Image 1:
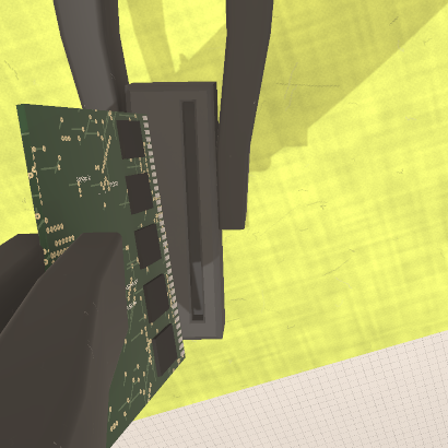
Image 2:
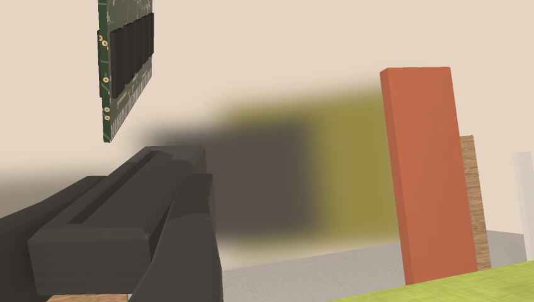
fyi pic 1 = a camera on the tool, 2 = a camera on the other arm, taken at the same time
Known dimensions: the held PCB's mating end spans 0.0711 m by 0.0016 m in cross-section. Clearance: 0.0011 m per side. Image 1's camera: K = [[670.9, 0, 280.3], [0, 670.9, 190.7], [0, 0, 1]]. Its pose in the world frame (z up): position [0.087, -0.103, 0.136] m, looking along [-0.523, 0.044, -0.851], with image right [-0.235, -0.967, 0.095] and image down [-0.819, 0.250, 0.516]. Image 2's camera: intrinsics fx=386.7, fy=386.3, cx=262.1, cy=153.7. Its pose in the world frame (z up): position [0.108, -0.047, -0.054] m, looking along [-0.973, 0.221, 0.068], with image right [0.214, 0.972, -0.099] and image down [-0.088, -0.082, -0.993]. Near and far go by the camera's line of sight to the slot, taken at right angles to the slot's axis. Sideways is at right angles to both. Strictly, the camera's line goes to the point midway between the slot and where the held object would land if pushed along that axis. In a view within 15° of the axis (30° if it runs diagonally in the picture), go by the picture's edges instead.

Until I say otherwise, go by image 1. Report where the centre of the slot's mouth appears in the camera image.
(192, 215)

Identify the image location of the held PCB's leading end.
(164, 237)

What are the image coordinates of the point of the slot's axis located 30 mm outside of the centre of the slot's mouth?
(180, 243)

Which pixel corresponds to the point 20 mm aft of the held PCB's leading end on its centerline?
(140, 249)

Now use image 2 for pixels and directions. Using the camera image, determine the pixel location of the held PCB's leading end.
(134, 101)

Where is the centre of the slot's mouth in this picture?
(125, 175)

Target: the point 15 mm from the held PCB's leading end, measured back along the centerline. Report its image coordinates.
(133, 52)

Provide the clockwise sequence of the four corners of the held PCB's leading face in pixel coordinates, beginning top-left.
(147, 77), (151, 77), (112, 140), (105, 140)

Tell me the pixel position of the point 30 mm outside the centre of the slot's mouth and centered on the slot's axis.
(114, 83)

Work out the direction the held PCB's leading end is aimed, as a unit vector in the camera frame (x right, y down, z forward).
[-0.12, 0.92, 0.38]

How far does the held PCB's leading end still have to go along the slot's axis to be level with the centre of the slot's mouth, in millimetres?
24.5 mm

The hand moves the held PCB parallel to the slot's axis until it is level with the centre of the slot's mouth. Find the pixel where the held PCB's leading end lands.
(142, 175)

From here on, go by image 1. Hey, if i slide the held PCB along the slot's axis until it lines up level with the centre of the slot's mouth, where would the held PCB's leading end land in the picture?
(175, 215)

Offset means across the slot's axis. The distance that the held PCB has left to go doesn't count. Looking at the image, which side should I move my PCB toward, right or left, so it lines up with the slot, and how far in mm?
Right, 4.9 mm

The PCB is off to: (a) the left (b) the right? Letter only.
a

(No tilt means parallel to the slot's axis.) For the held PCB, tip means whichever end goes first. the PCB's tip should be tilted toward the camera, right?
yes

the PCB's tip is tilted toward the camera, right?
no

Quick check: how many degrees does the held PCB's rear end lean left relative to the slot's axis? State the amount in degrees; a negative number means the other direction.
11

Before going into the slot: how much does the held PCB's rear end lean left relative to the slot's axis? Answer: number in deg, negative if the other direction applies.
11

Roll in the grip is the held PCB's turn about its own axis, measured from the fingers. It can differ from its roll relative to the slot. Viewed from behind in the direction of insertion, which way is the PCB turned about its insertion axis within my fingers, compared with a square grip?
Anticlockwise

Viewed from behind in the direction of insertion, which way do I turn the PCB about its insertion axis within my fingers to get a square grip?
Clockwise

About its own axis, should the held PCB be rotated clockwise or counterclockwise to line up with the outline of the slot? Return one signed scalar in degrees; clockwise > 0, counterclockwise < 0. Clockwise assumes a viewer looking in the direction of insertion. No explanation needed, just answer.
8

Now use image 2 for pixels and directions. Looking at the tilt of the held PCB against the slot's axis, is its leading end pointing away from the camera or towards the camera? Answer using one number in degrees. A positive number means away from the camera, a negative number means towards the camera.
10

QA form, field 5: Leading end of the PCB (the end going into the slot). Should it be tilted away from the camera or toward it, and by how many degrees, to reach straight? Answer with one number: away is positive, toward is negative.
-10°
